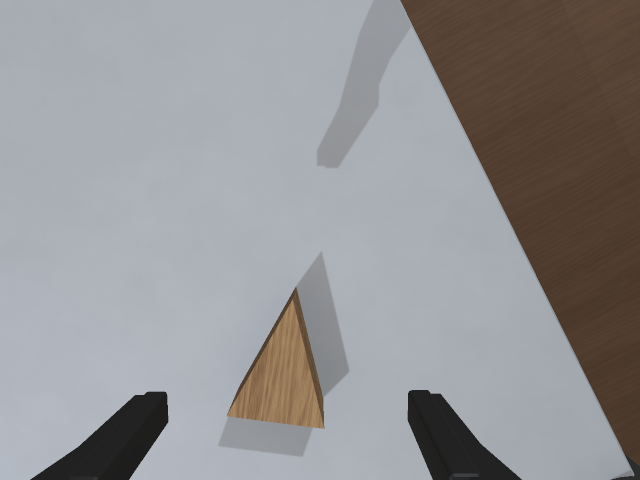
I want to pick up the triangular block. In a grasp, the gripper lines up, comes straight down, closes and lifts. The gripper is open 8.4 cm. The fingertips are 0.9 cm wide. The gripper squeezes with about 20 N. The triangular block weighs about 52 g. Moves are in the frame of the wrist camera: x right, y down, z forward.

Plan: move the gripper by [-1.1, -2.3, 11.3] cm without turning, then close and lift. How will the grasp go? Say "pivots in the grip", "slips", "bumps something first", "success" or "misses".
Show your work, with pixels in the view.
Open fingertips: [226, 292] and [349, 292]
Their height above the table: 0.9 cm
Way in: clear.
The fingers overlap it by 2.6 cm from their tips.
Width at the pads: 0.5 cm
Once gripped, the pads press on it about 20° from head-on.
Weight: about 52 g
Center of mass: [283, 369], 5.0 cm horizontally from the middle of where it's gripped
The pads can hold that.
Answer: success

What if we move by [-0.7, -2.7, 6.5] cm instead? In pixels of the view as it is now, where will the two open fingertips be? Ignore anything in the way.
[208, 298] and [363, 297]

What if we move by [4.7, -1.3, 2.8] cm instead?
[305, 346] and [498, 345]

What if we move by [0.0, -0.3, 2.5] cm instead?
[194, 371] and [392, 370]

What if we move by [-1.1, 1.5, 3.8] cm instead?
[180, 399] and [361, 398]
